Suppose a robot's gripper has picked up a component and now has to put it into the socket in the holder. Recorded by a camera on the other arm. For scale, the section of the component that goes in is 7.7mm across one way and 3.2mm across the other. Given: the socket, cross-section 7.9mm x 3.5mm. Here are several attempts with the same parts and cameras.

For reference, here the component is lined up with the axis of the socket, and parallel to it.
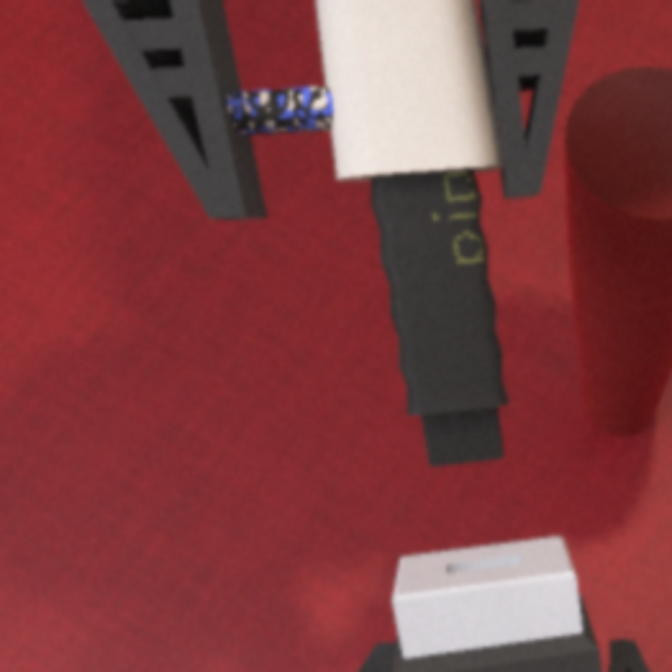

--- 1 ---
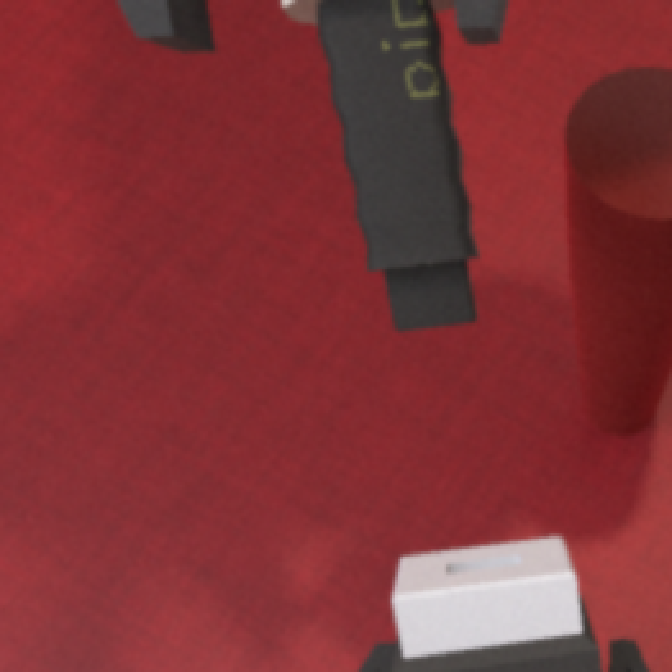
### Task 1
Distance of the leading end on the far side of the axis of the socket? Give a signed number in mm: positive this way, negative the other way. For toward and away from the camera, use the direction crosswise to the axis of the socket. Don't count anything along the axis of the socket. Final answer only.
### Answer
-2.0
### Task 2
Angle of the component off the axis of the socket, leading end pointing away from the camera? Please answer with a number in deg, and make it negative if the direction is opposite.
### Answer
-2
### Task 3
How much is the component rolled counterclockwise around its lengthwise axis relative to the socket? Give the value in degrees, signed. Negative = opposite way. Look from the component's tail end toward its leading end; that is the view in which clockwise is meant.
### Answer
-5
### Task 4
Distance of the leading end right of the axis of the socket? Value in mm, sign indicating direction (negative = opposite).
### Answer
-0.9

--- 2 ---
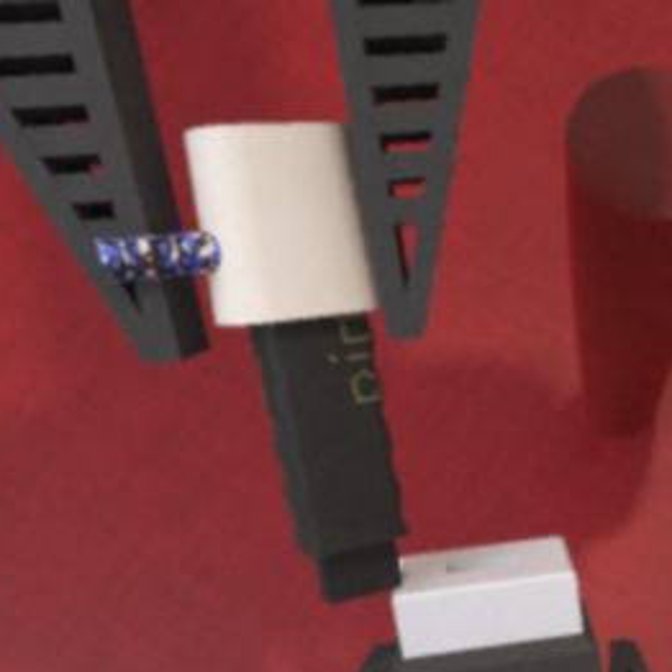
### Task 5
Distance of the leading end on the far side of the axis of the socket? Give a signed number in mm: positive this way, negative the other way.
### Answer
-3.5
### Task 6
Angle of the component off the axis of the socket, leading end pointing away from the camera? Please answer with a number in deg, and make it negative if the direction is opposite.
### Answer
0
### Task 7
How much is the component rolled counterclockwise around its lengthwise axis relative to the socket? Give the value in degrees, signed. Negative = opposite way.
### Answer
22
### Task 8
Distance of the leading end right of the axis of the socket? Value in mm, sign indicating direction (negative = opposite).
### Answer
-12.6
